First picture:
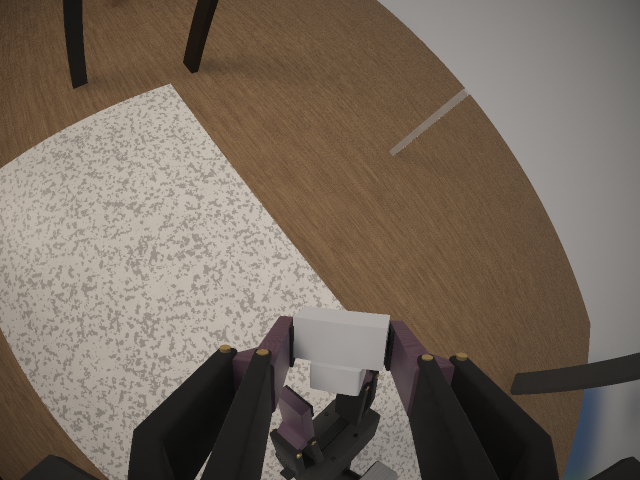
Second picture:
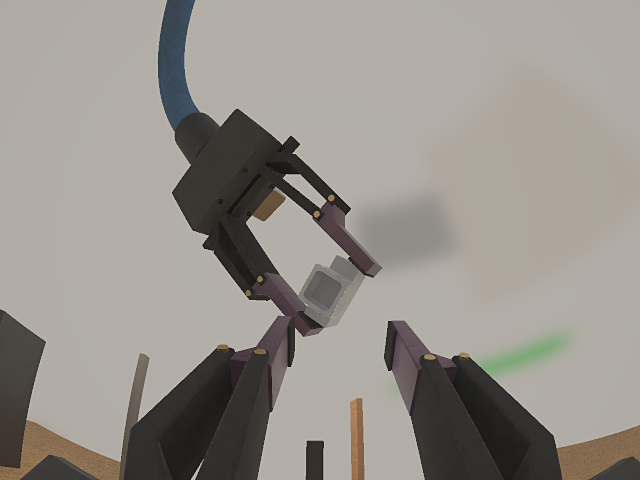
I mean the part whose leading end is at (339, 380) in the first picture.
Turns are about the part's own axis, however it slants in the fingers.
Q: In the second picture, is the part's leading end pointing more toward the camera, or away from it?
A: Toward
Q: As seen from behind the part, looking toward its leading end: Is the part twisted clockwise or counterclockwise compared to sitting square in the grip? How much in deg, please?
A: Clockwise, 14 deg
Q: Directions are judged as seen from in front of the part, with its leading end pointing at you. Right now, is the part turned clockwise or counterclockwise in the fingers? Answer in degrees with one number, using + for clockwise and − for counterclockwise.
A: -14
